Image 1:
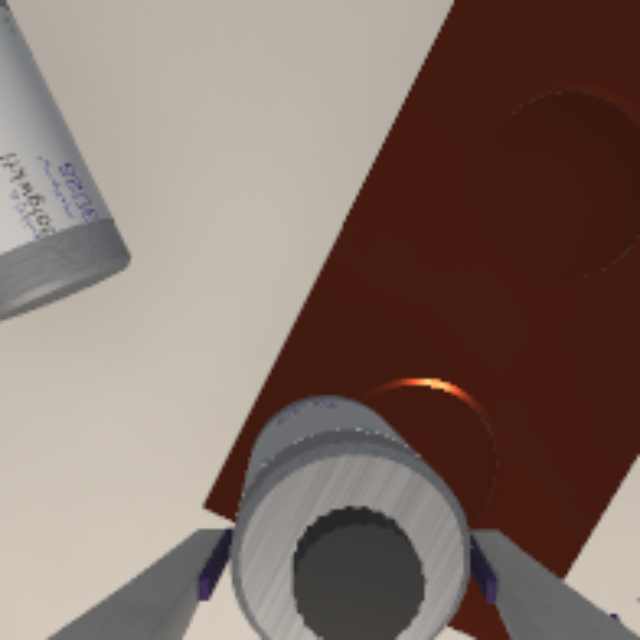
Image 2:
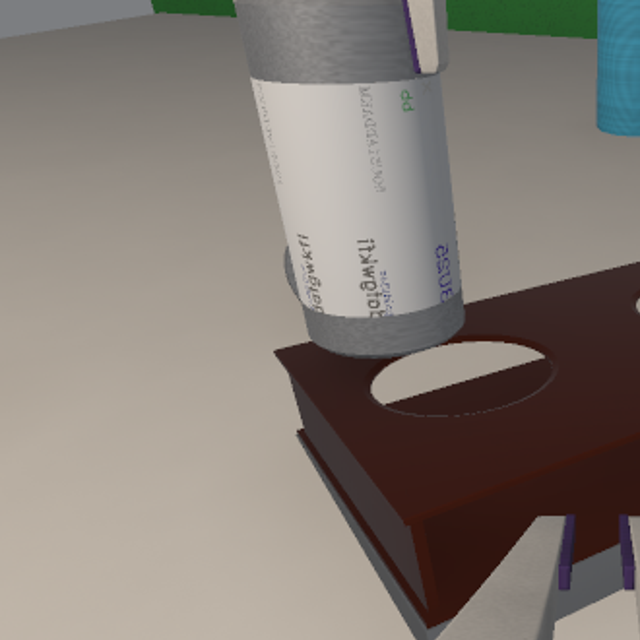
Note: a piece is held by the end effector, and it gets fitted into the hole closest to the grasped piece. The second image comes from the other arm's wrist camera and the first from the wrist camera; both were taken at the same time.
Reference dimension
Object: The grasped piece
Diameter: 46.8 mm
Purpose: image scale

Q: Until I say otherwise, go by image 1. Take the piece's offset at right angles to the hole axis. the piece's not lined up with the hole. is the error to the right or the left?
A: to the left
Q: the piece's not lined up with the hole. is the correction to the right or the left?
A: to the right
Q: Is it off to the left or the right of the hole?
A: left
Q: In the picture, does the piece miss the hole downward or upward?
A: It misses upward in the picture.
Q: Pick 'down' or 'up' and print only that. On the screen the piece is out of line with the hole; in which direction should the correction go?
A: down
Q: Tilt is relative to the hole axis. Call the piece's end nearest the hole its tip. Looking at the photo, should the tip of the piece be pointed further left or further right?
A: It should be pointed further right.
